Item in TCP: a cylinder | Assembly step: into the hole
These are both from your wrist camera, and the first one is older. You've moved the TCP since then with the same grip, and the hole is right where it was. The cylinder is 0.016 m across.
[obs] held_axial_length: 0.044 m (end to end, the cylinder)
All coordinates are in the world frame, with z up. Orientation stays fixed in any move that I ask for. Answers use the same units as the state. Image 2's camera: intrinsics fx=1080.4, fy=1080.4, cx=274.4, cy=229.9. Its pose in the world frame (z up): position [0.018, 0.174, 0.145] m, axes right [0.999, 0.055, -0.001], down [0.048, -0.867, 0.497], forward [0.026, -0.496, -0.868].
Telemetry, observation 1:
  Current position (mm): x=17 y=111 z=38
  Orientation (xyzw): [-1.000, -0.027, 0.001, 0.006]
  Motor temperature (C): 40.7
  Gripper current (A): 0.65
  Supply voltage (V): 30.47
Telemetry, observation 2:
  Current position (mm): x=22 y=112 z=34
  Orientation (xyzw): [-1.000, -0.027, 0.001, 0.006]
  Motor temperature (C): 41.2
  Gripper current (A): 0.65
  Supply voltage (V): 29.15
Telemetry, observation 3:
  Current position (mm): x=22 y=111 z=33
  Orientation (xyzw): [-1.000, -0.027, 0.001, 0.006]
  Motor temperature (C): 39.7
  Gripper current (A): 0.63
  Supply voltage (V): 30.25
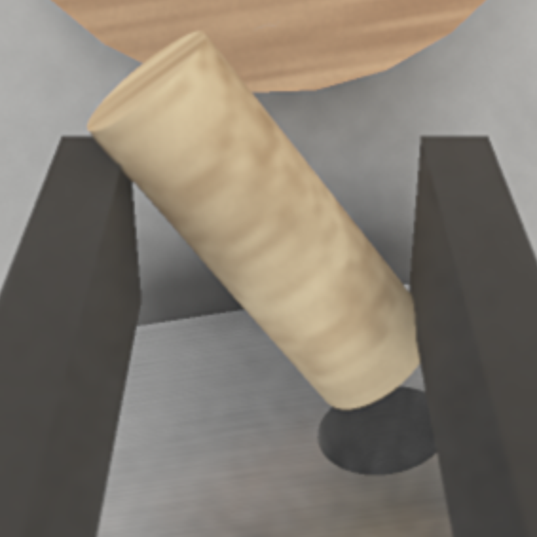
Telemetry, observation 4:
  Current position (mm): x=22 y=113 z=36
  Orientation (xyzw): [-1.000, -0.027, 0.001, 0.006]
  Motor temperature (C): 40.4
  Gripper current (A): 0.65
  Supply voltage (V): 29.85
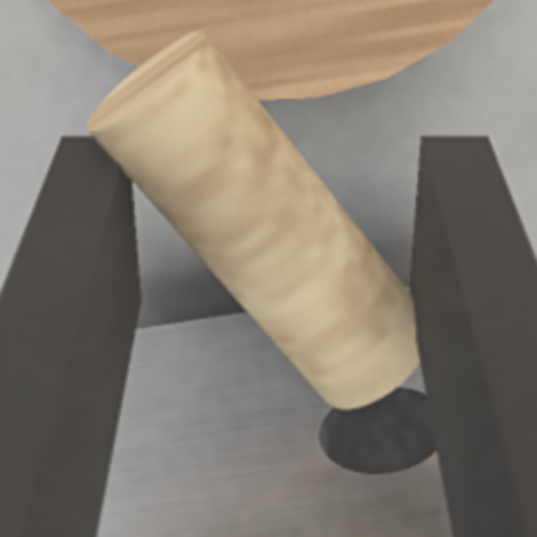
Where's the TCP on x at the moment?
22 mm
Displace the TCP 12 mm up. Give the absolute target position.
x=22 y=113 z=48
